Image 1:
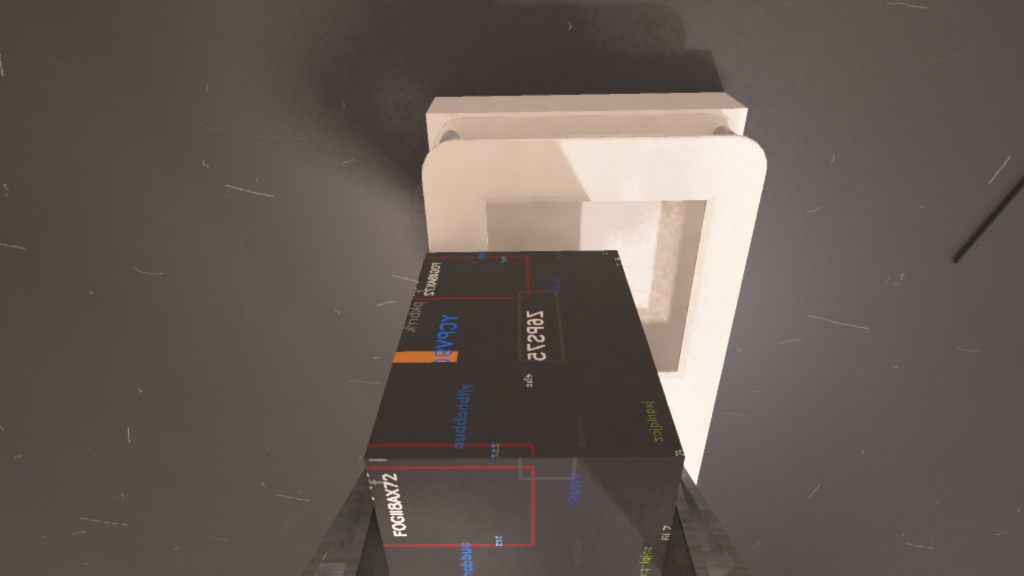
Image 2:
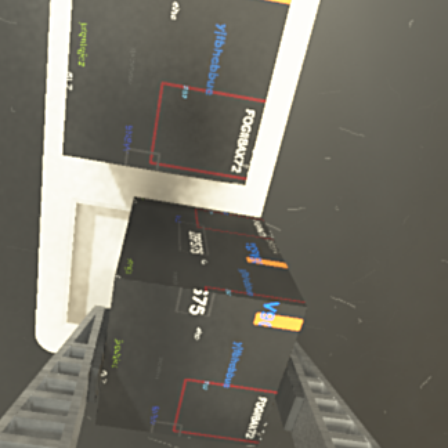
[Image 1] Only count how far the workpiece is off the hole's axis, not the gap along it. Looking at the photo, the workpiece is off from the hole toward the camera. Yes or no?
No

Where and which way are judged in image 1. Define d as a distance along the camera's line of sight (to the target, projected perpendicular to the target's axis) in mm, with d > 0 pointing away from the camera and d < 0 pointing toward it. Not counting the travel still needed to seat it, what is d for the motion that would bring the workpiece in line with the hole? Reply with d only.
-7.8

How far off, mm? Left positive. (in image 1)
20.3 mm
